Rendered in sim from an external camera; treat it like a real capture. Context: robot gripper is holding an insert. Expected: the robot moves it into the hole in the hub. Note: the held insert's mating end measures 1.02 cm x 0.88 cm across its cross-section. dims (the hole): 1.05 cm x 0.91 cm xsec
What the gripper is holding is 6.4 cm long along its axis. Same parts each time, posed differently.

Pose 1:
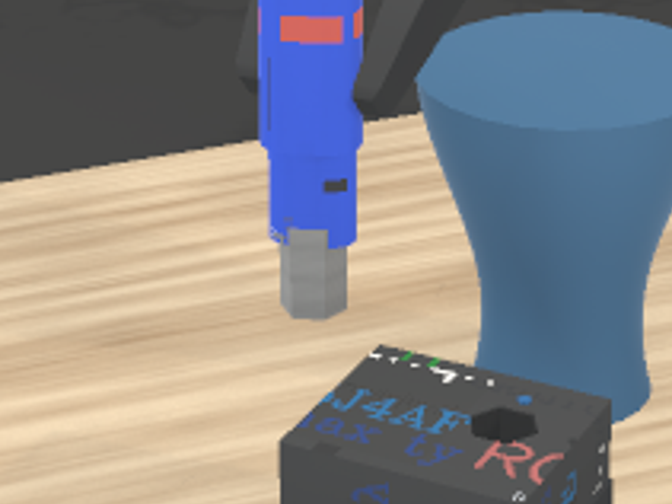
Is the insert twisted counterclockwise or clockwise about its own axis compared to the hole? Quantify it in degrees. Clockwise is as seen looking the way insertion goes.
17 deg counterclockwise
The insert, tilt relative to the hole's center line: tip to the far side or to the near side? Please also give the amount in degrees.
3 deg to the near side
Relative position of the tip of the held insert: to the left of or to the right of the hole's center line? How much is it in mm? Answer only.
27.8 mm left
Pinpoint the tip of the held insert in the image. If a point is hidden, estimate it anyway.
(313, 307)
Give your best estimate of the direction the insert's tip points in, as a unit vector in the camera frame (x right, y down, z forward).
[0.02, 0.92, 0.39]

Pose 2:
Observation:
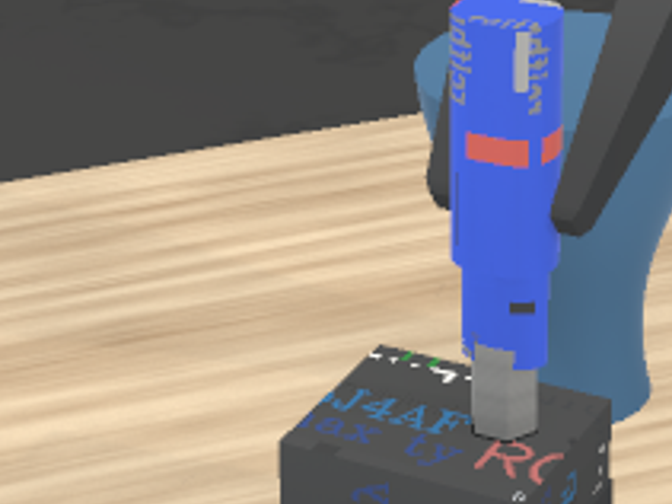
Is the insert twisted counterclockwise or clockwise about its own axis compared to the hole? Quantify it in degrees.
0 deg
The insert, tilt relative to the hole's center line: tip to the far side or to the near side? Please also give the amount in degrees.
0 deg
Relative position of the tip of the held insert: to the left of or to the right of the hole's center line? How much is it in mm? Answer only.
0.0 mm
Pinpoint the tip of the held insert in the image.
(503, 423)
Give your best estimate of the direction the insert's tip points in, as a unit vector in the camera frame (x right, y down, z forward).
[0.03, 0.90, 0.43]

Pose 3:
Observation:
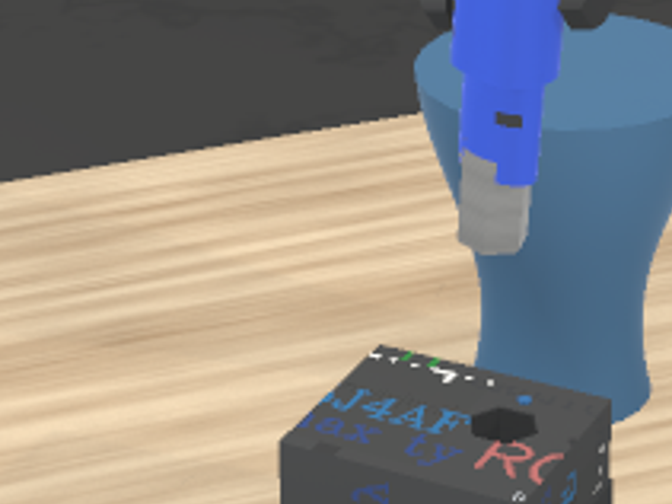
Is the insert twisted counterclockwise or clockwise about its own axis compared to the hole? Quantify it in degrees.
19 deg clockwise
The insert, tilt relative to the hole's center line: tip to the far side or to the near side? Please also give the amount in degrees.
3 deg to the far side
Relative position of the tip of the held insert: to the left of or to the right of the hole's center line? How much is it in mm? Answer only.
1.9 mm left
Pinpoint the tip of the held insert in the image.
(492, 239)
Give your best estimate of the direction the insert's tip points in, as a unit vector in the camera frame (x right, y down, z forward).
[-0.02, 0.88, 0.48]

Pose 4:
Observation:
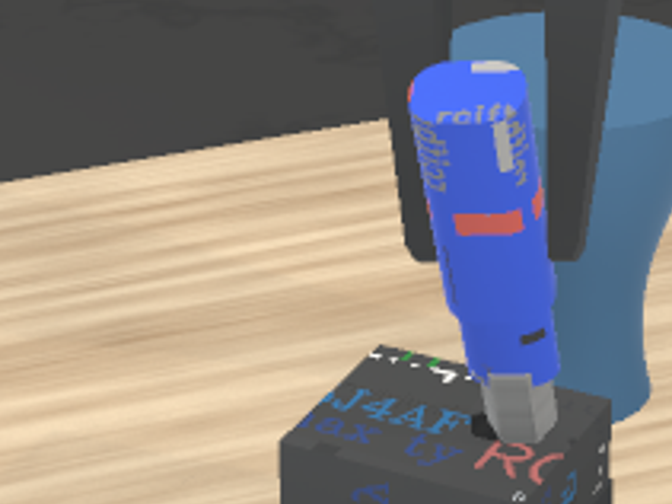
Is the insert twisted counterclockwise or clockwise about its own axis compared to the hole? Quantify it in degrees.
18 deg counterclockwise
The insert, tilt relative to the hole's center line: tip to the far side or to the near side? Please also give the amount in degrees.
19 deg to the far side
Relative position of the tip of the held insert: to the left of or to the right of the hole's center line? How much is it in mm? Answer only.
2.8 mm right
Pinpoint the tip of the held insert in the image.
(522, 421)
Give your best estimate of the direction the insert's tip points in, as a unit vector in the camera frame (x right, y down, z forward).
[0.18, 0.71, 0.68]

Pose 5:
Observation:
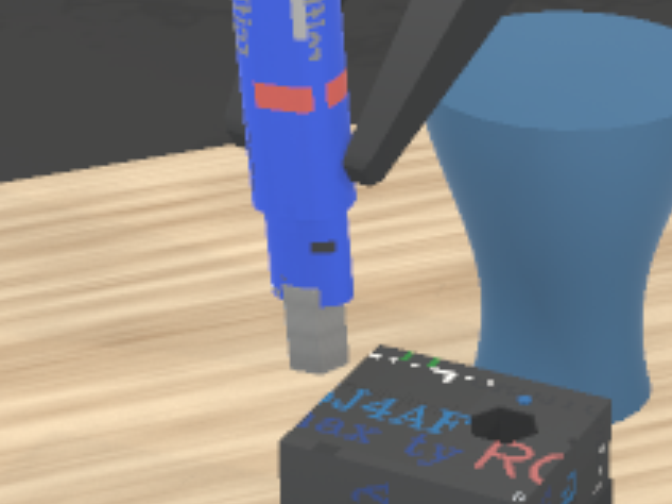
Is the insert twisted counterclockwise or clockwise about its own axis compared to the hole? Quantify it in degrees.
2 deg counterclockwise
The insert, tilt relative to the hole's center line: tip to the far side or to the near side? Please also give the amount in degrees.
2 deg to the far side
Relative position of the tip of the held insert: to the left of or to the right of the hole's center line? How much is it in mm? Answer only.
27.1 mm left
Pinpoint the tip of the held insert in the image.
(318, 358)
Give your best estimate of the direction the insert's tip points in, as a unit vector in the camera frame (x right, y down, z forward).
[0.09, 0.88, 0.46]

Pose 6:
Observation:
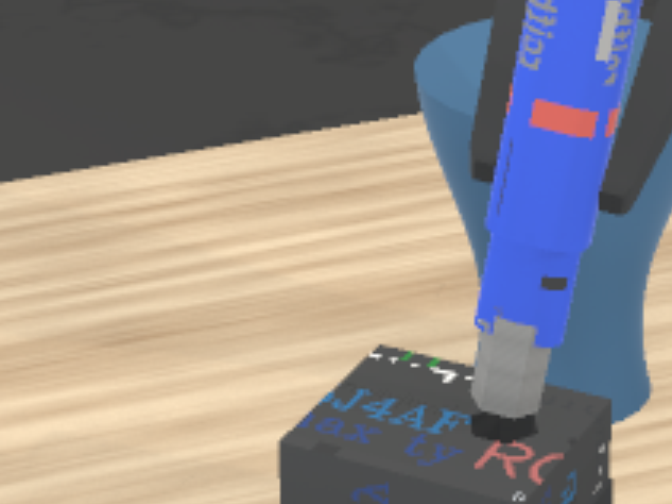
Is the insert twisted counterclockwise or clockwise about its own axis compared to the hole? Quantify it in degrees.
11 deg counterclockwise
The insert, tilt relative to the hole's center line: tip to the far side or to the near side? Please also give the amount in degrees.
5 deg to the near side
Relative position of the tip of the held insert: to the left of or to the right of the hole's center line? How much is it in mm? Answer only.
0.0 mm
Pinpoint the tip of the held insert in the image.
(503, 403)
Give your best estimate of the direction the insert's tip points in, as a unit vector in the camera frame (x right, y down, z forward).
[-0.15, 0.92, 0.36]

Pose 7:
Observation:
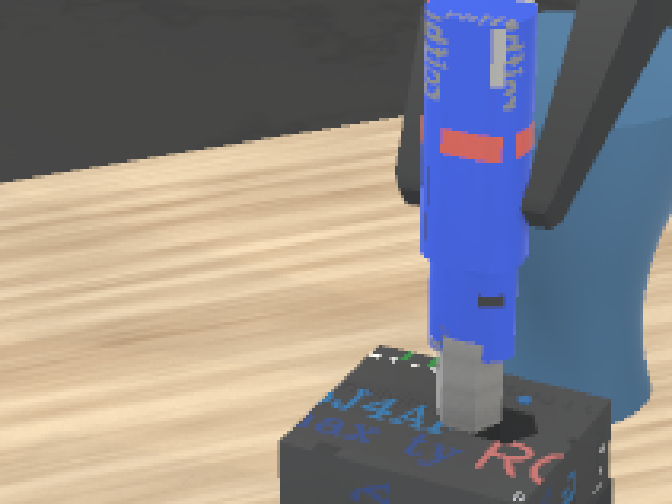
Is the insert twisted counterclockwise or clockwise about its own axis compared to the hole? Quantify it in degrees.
3 deg counterclockwise
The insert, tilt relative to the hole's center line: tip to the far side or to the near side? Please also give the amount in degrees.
1 deg to the far side
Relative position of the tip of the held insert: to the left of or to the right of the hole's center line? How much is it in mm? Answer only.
5.1 mm left
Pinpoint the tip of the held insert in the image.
(468, 415)
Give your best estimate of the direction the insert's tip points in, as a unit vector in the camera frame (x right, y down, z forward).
[0.01, 0.90, 0.45]

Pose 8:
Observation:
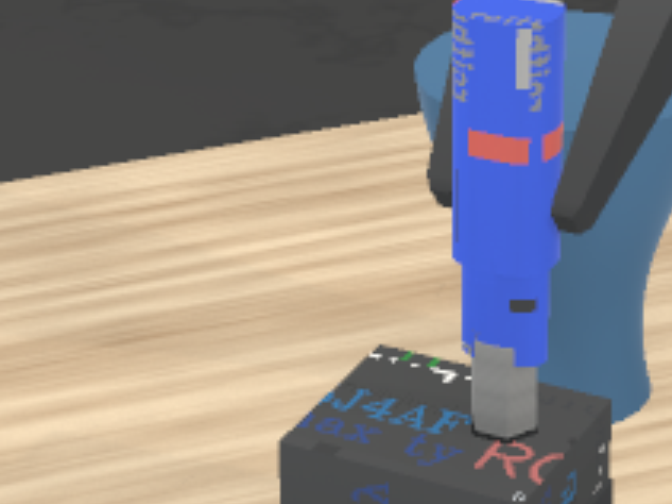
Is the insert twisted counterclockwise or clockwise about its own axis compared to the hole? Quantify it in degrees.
0 deg
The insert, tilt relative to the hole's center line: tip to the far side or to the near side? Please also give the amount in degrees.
0 deg
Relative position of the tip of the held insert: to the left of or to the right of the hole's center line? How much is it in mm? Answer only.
0.0 mm
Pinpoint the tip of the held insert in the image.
(503, 420)
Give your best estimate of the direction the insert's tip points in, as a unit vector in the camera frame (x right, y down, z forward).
[0.03, 0.90, 0.43]
